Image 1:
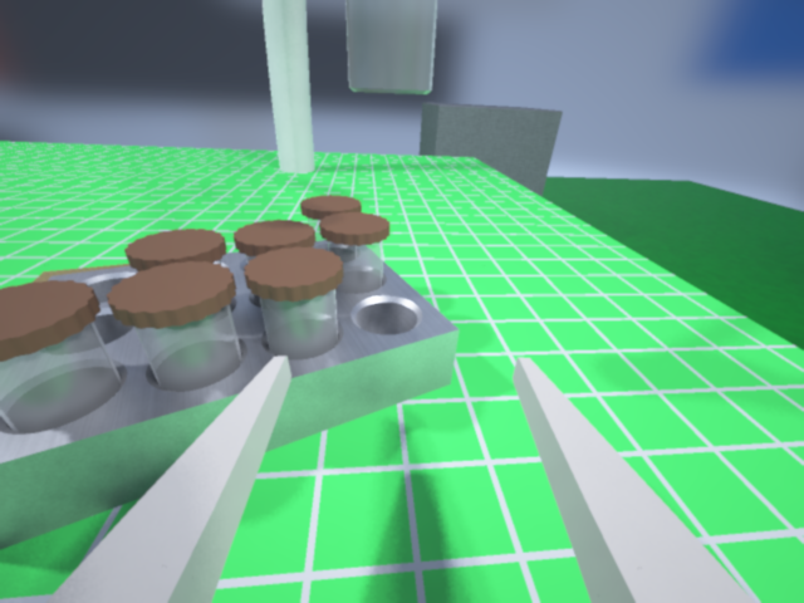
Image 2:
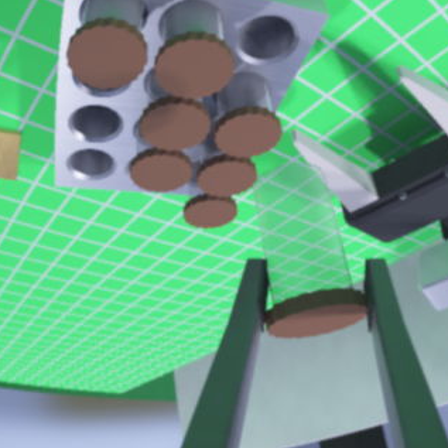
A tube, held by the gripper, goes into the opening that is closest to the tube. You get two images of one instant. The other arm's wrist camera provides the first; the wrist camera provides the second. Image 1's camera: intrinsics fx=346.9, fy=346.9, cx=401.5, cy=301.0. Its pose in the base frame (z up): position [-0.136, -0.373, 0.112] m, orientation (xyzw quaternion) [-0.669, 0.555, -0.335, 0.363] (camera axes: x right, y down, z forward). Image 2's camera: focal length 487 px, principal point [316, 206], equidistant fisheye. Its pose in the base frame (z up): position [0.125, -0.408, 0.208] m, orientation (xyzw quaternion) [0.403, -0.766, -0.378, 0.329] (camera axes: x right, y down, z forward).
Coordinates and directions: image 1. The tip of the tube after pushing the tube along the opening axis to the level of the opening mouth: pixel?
[385, 308]

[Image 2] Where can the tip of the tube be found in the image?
[289, 181]

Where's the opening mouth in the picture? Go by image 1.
[386, 313]

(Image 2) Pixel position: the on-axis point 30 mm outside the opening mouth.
[276, 84]

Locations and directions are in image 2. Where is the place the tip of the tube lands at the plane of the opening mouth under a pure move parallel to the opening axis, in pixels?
[259, 37]

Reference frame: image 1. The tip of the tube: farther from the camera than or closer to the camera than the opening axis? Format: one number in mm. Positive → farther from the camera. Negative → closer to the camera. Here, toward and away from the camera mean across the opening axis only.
4

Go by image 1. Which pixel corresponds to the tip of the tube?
[390, 92]

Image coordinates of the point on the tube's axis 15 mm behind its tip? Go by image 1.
[391, 33]

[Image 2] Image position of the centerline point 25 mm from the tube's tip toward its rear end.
[302, 244]

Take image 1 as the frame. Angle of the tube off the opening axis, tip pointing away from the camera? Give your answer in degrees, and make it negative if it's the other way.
1

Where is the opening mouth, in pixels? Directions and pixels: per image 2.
[266, 40]

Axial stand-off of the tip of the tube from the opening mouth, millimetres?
82 mm
